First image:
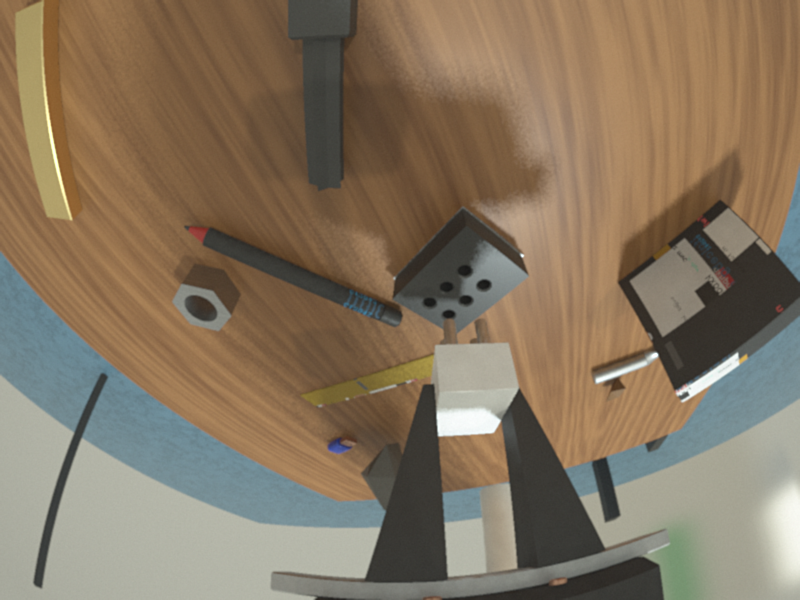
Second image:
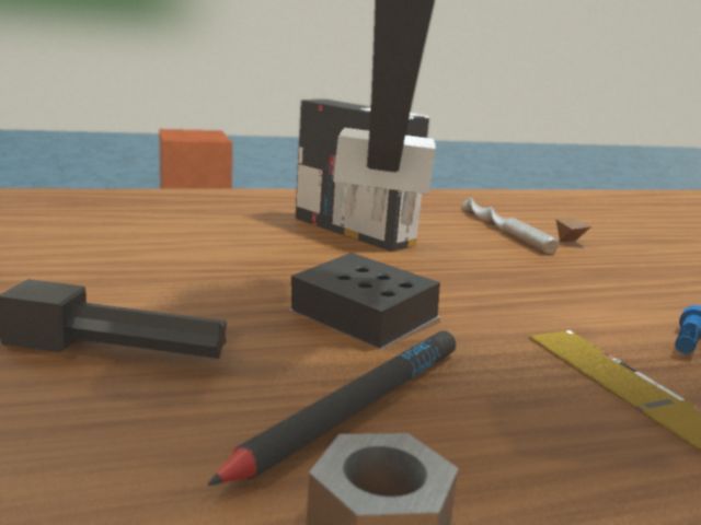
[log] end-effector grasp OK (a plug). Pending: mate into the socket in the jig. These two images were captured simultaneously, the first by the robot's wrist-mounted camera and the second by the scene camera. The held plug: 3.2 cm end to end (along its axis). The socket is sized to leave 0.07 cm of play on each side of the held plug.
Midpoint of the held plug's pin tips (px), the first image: (460, 341)
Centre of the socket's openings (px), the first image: (456, 294)
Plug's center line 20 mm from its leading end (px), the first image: (466, 385)
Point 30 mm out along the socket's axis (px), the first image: (460, 343)
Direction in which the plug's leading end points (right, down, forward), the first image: [-0.02, -0.74, 0.68]
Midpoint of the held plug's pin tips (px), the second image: (377, 216)
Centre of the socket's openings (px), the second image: (374, 280)
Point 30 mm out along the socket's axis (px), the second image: (376, 213)
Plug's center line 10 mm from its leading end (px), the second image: (380, 192)
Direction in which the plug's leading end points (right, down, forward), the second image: [-0.12, 0.94, 0.31]
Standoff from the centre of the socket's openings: 28.6 mm
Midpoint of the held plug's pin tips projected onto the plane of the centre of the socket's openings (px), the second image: (375, 280)
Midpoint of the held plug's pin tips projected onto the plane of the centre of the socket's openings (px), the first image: (456, 295)
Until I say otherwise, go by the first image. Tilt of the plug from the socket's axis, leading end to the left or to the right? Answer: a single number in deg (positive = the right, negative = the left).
-3
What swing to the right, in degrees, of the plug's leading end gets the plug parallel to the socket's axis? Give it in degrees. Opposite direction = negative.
3
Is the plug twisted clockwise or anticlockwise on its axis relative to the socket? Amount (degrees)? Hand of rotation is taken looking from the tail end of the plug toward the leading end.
37 deg anticlockwise
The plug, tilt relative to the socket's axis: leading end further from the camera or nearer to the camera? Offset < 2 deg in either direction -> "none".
Nearer
